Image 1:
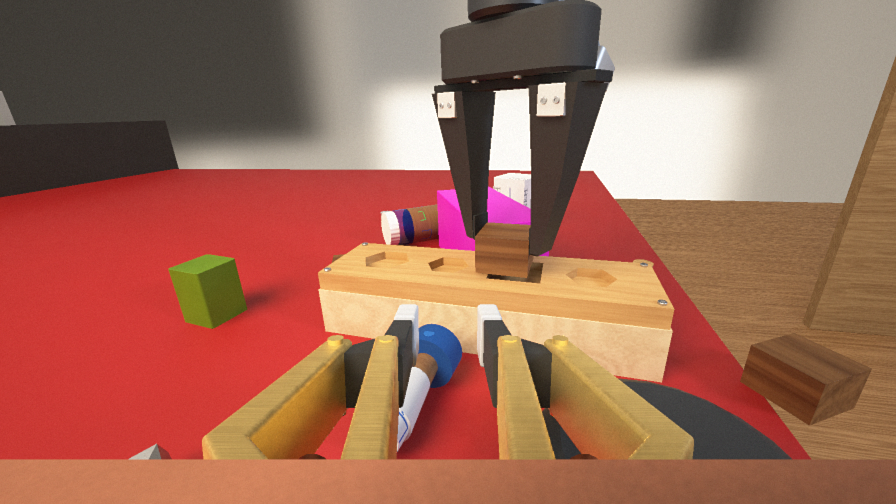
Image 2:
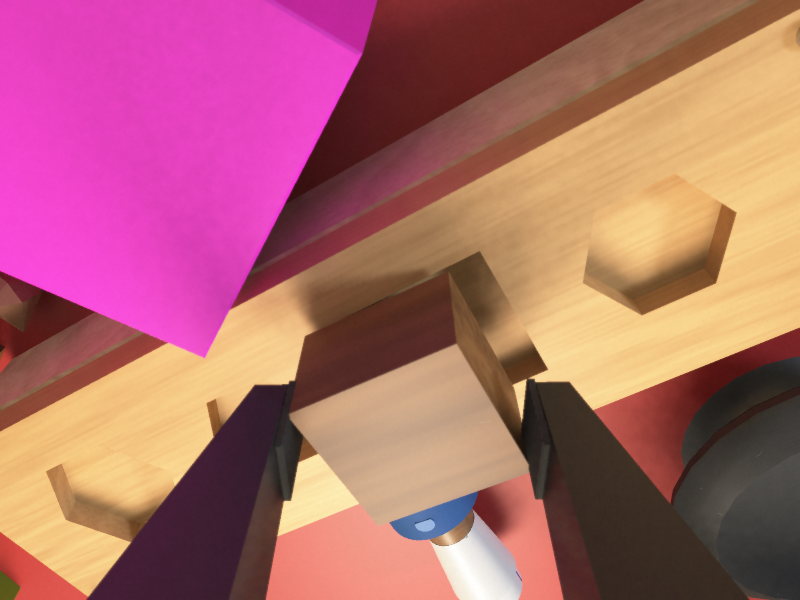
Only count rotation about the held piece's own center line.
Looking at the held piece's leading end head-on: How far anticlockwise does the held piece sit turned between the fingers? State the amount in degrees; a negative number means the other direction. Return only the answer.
-27

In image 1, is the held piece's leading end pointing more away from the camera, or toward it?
Away

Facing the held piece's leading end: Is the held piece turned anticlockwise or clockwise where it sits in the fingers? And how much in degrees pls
27° clockwise
